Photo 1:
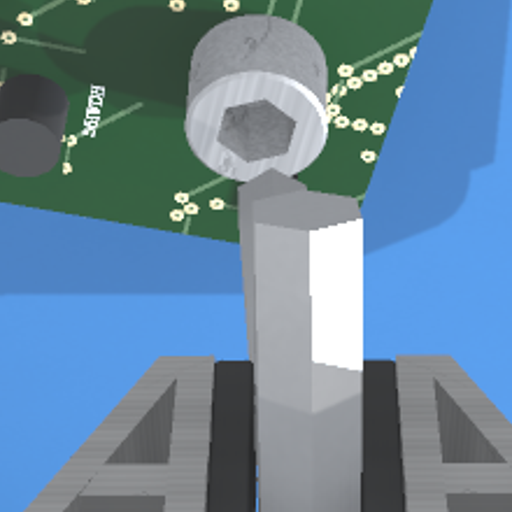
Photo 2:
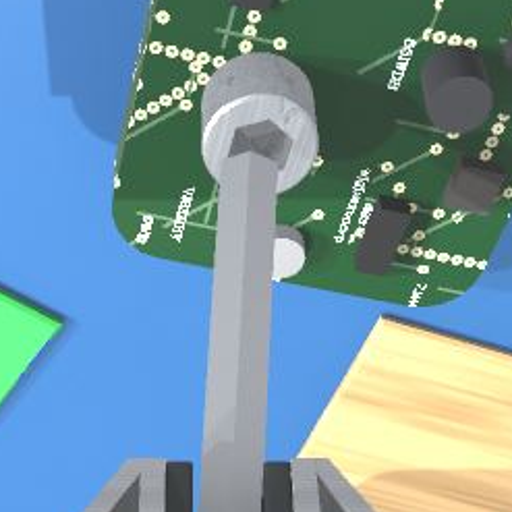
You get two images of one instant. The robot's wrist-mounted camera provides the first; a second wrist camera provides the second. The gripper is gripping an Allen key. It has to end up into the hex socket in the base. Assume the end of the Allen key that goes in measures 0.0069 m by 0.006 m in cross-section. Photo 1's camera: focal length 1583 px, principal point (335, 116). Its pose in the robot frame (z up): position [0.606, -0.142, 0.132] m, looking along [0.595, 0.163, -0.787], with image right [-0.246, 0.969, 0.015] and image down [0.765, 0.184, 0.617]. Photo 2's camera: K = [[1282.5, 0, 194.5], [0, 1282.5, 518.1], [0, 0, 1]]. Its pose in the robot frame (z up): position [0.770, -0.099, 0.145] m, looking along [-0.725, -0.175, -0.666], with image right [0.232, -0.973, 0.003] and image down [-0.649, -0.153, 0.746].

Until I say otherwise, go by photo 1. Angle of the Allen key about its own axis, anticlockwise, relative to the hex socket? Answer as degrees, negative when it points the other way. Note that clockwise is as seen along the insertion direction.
+13
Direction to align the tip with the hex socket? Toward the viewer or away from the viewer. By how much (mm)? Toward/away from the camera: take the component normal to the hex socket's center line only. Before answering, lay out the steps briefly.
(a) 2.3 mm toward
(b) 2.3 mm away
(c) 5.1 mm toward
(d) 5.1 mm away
Photo 1: tip at (272, 203), hex socket at (256, 131)
Photo 2: tip at (249, 168), hex socket at (260, 149)
Let g be the gap along the axis, d the offset away from photo 1's camera, and s the offset to the right in photo 1
s ≈ 1.6 mm
In photo 1 it looks 6.3 mm out along the axis: 0.62 g + 0.78 d - 0.01 s = 6.3
In photo 2 it looks 1.8 mm out along the axis: 0.53 g - 0.84 d - 0.11 s = 1.8
Solving: g = 7.3 mm, d = 2.3 mm
So: a
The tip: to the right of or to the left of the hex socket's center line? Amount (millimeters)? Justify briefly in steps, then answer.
Tip at (272, 203), hex socket at (256, 131)
Gap along the axis ≈ 7.3 mm
Pushed straight in, it lands at (273, 150)
Its miss has a component of 17.6 px to the right
Scale that way ≈ 10.92 px/mm
Offset = 17.6 / 10.92 = 1.6 mm
So: 1.6 mm right
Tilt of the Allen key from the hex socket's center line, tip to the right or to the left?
Left
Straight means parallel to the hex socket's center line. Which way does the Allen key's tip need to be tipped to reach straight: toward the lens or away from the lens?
Toward the lens, by 22°.
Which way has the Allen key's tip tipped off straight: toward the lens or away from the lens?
Away from the lens, by 22°.
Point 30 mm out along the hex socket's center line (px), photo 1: (247, 376)
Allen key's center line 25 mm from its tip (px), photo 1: (287, 318)
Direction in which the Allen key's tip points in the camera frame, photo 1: [-0.08, -0.29, 0.95]
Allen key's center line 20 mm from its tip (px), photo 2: (239, 334)
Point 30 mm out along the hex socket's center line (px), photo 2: (271, 322)
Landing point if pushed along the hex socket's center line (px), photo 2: (247, 130)
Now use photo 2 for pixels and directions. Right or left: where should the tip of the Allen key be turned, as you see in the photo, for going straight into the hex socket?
left
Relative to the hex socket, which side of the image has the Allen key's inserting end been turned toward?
Right
